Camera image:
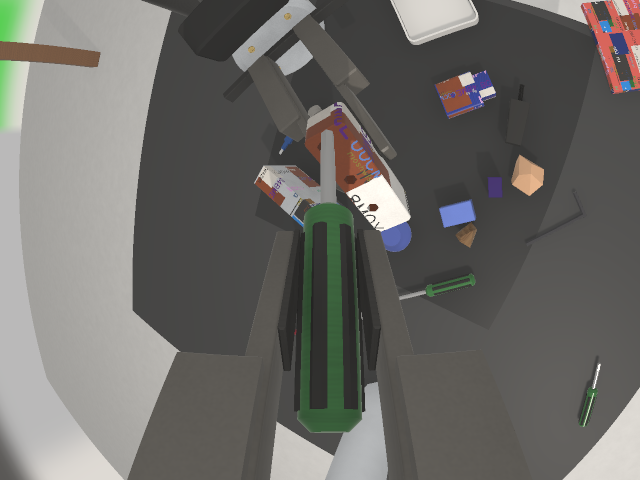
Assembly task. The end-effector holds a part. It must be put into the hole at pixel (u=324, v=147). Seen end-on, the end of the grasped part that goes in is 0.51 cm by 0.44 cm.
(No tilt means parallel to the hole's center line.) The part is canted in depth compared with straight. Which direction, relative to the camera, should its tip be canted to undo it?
Away from the camera
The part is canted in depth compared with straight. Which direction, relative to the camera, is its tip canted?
Toward the camera
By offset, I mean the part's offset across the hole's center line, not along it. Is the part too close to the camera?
Yes.
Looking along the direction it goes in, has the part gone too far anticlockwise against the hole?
No
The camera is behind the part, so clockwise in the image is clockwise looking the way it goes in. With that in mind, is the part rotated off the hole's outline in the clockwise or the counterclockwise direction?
It's rotated off in the clockwise direction.
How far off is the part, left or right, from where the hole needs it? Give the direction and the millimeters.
1.2 mm right
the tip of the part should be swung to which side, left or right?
right
